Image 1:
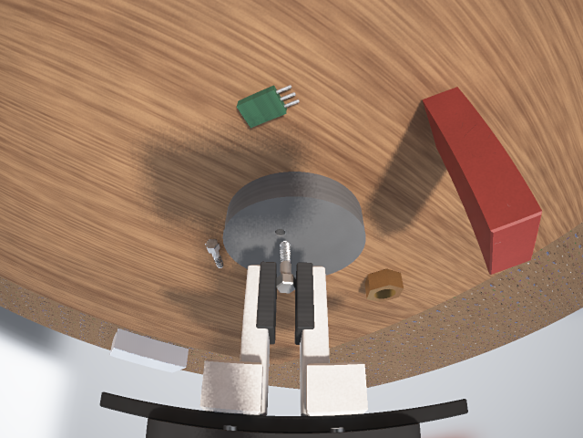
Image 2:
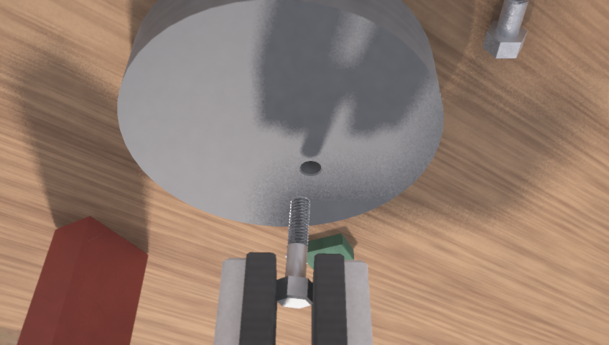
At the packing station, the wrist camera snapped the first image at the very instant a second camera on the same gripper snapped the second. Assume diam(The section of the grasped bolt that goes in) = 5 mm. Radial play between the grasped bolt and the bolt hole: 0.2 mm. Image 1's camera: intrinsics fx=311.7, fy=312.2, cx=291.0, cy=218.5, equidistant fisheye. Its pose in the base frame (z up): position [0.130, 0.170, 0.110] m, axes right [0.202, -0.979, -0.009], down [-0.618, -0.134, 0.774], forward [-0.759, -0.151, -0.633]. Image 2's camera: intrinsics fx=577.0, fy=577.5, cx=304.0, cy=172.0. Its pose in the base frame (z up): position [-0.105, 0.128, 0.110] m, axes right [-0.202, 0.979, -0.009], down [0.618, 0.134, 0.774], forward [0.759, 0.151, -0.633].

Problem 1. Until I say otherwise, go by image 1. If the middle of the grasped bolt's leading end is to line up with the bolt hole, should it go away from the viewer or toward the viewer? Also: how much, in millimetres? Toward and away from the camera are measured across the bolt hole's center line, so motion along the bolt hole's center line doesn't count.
away, 2.1 mm
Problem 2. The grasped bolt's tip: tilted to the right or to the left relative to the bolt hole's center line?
left
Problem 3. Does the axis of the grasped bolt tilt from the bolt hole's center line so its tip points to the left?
yes
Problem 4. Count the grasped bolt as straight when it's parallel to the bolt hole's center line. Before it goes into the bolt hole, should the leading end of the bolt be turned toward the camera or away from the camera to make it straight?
toward
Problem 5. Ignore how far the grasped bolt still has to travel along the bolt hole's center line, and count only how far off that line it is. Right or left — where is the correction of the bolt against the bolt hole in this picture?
Left
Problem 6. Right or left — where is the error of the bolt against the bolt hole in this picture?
Right
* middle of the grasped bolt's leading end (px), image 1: [284, 244]
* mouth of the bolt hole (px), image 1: [280, 232]
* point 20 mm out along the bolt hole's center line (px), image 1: [279, 267]
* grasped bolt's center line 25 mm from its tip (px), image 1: [286, 286]
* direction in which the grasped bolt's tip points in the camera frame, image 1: [-0.04, -0.66, 0.75]
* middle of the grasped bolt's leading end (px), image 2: [300, 200]
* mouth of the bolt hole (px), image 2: [310, 168]
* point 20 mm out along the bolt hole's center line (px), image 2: [310, 235]
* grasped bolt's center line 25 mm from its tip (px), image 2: [293, 298]
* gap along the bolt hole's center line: 8.6 mm
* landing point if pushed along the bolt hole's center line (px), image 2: [301, 173]
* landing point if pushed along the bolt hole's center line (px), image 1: [285, 230]
